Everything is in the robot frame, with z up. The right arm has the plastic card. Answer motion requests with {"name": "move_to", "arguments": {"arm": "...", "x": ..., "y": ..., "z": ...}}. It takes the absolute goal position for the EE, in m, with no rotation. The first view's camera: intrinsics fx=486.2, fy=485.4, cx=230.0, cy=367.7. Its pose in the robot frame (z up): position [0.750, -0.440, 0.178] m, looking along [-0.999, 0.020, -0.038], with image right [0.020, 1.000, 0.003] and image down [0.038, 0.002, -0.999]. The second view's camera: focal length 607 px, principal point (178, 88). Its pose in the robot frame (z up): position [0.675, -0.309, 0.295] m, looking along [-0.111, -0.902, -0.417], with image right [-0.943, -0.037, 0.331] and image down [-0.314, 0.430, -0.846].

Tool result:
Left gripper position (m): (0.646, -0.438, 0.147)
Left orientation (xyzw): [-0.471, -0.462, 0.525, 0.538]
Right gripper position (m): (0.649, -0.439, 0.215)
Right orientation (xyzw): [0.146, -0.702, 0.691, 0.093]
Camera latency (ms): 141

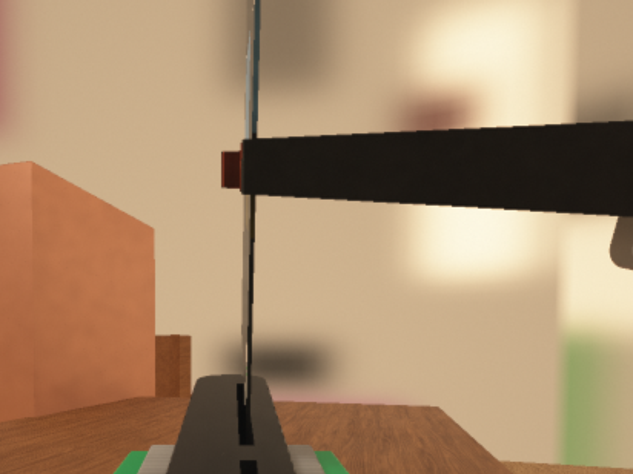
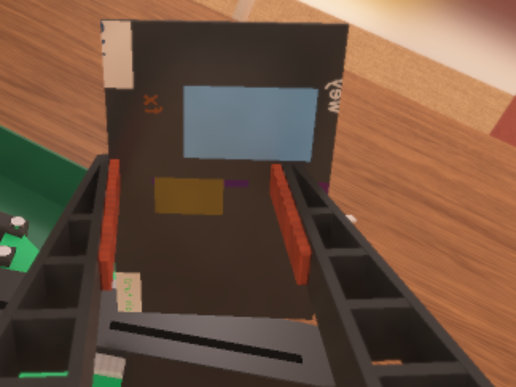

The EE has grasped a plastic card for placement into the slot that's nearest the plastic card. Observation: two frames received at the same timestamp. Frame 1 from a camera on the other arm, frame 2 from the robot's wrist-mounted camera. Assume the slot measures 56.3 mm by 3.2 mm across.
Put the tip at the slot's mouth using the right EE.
{"name": "move_to", "arguments": {"arm": "right", "x": 0.647, "y": -0.439, "z": 0.204}}
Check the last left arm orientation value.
[-0.471, -0.462, 0.525, 0.538]
